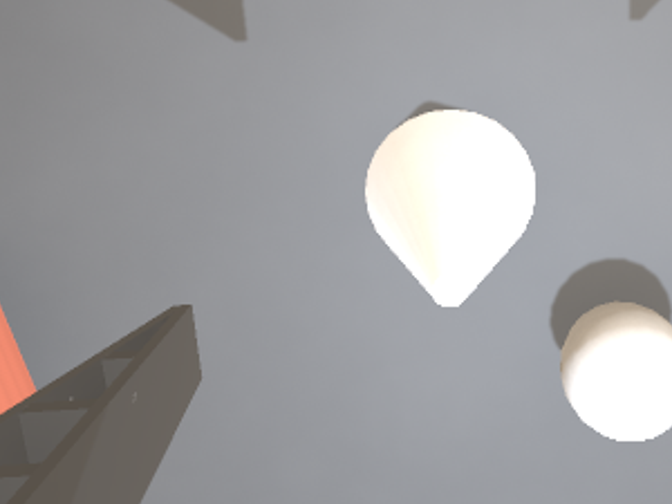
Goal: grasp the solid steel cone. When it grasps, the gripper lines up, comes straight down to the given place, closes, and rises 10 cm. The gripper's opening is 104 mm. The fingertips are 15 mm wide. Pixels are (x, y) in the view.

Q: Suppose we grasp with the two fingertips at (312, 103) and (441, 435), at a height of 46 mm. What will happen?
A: The fingers miss it, and close on air.
